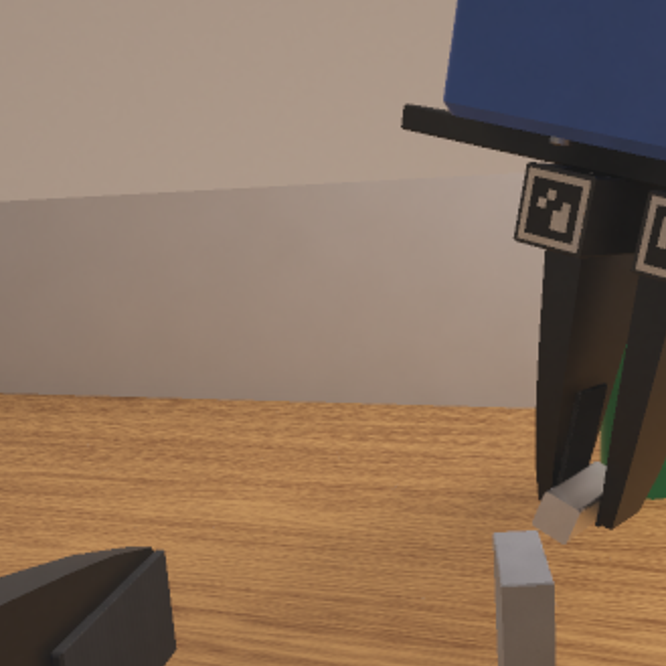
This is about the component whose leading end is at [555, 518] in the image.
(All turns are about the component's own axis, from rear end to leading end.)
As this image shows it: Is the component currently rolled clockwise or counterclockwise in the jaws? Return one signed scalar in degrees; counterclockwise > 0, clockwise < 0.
-11.6
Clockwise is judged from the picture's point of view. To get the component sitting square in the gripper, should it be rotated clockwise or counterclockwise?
counterclockwise
